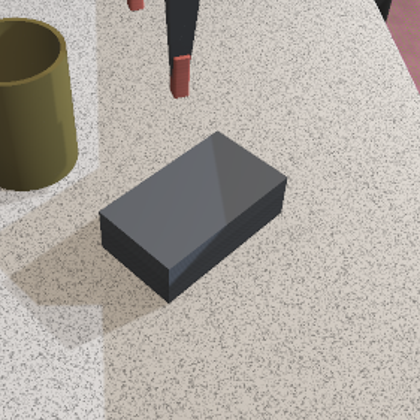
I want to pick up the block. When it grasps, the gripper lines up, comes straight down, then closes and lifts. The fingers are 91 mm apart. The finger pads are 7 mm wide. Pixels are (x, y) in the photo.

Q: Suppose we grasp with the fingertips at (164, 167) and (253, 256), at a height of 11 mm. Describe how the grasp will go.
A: It's held firmly, and lifts cleanly.
